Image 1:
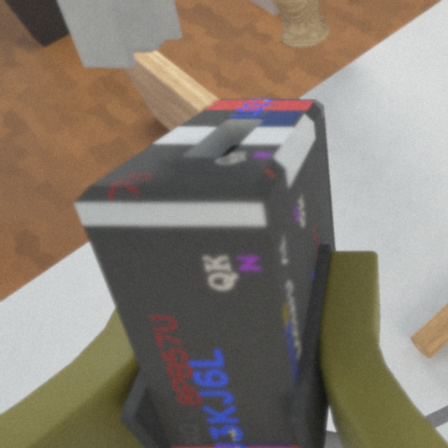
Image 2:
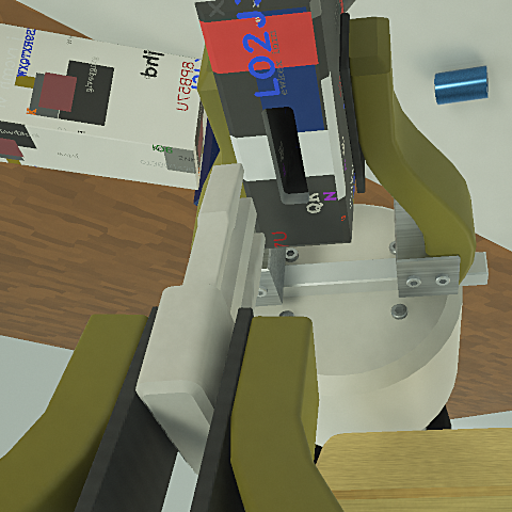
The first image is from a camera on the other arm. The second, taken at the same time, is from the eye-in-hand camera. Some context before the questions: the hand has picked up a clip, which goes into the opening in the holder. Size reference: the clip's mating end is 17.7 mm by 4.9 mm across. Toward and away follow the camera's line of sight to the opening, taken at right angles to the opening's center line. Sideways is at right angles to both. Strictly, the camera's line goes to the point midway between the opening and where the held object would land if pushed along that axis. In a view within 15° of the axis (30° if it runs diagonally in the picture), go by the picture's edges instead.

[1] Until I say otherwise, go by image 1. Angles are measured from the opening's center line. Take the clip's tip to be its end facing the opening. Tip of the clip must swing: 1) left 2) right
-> 1
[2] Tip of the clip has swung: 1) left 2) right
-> 2
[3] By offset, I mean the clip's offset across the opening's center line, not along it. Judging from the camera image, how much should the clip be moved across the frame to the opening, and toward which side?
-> 8 mm toward the right
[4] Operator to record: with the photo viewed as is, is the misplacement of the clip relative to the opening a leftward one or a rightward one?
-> Leftward
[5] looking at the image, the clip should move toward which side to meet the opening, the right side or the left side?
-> the right side
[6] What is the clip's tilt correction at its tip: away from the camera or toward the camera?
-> The tip needs 5° toward the camera.
